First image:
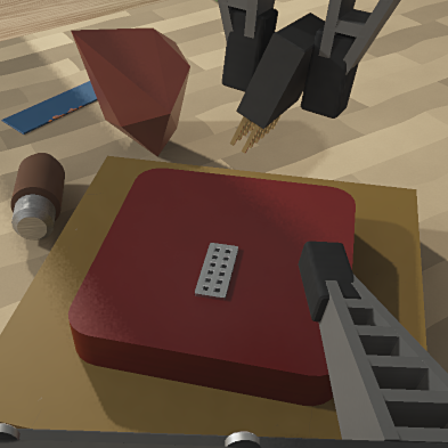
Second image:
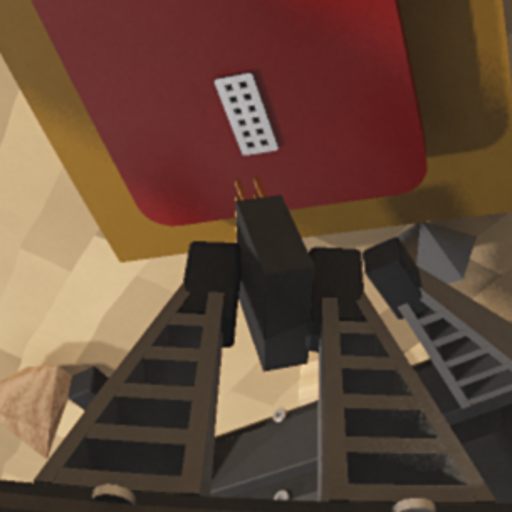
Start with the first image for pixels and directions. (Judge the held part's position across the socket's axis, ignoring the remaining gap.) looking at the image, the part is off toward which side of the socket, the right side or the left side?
the right side
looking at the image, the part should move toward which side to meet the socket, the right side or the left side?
the left side
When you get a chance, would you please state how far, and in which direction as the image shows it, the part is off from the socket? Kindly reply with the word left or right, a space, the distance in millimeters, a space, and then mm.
right 8 mm
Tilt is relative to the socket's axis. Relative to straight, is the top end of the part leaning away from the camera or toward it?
It leans 2 degrees toward the camera.
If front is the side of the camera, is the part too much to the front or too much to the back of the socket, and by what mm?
Too much to the back, 5 mm.
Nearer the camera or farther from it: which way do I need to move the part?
Nearer the camera.
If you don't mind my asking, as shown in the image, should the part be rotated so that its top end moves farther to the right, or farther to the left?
Its top end should move 21° farther to the left.
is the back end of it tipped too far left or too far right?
right
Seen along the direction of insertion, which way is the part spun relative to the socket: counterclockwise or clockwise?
It's spun clockwise.
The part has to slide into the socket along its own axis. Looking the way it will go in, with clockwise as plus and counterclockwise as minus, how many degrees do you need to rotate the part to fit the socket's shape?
-18°
